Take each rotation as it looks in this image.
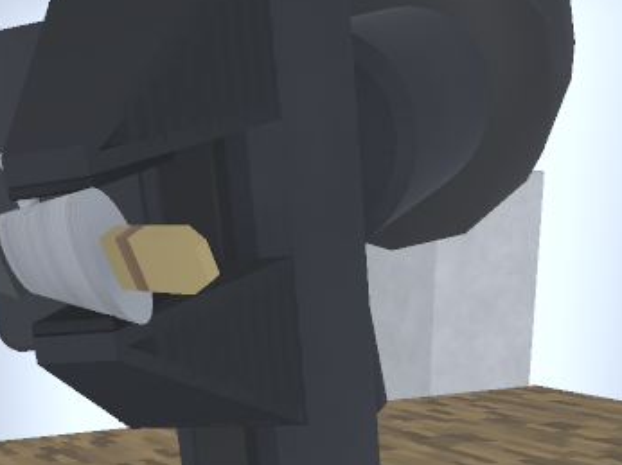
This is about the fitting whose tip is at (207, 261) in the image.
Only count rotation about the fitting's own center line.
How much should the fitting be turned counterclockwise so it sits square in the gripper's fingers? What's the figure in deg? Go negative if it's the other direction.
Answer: -18
